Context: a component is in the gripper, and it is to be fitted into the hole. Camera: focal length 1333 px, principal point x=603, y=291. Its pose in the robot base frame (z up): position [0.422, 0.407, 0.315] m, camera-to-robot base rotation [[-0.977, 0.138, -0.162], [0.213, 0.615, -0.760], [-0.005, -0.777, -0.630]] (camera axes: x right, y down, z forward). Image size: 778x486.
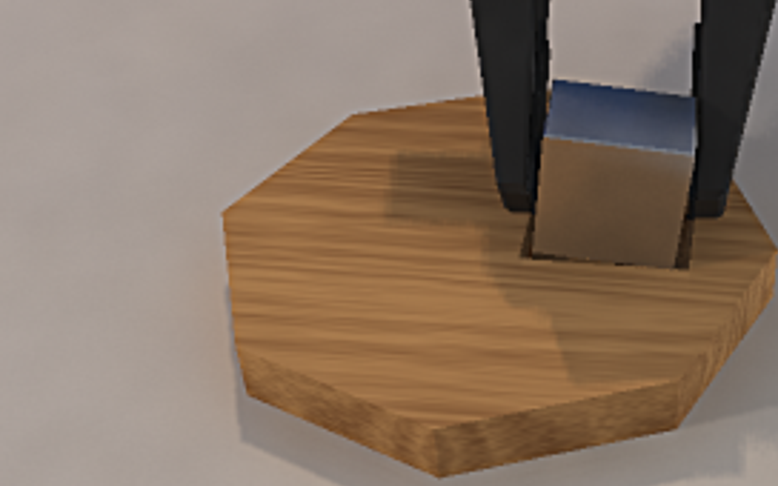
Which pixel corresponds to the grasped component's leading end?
x=605, y=232
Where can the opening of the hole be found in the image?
x=610, y=228
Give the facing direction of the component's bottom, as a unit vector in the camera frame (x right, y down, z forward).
[-0.11, 0.71, 0.69]
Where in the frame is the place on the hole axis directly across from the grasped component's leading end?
x=610, y=218
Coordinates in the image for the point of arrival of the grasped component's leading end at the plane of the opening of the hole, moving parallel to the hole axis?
x=605, y=242
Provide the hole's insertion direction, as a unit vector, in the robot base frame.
[0.00, 0.00, -1.00]
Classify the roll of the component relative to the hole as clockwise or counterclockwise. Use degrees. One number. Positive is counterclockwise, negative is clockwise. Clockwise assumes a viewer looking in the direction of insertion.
3.1
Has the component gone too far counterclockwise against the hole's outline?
Yes
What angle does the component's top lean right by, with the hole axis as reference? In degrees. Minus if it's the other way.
6.4
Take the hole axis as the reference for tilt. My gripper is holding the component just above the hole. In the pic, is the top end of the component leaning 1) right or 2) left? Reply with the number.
1
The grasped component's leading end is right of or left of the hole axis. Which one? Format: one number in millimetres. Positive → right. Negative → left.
-0.8
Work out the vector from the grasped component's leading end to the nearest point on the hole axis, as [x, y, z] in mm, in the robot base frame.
[-1.6, -3.7, 0.0]
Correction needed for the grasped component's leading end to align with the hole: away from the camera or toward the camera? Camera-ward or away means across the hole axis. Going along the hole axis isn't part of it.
away
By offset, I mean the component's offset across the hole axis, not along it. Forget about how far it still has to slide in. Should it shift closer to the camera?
No
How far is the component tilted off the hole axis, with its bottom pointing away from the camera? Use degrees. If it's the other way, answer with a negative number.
5.3
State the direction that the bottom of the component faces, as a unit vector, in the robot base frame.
[0.09, -0.11, -0.99]
